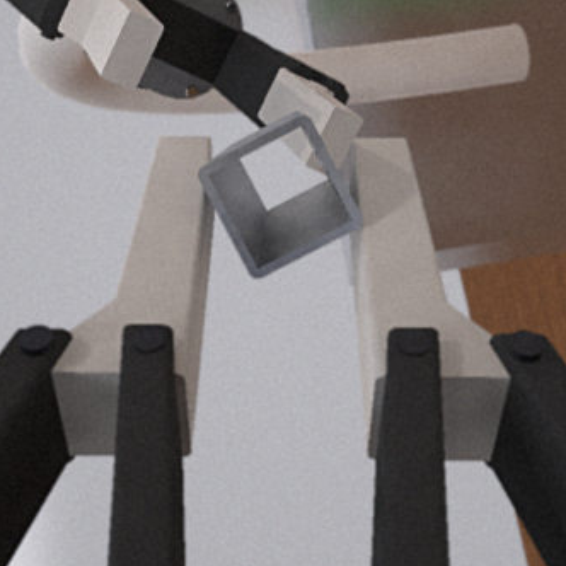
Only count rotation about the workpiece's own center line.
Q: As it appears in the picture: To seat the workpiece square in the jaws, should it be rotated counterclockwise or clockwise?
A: Clockwise

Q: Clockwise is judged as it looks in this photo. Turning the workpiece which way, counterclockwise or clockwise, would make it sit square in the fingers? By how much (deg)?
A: 28.1 deg clockwise

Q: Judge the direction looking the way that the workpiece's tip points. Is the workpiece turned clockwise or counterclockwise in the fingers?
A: Counterclockwise
